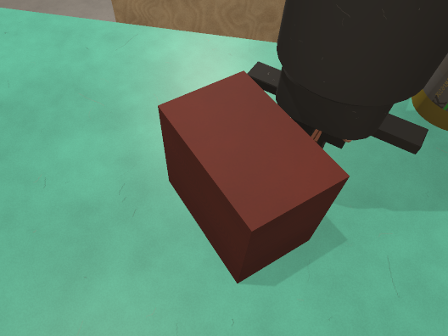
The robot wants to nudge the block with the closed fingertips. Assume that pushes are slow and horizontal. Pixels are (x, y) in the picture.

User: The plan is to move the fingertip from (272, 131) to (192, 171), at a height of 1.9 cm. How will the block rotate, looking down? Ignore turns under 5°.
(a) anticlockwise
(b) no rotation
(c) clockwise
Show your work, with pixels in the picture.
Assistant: In the picture, it goes mostly left.
The center of mass is at (240, 179). Projected to the push's height, it's at (238, 193).
The push's line passes above the center of mass.
Pushing left, above the center of mass, turns it counterclockwise.
Answer: a
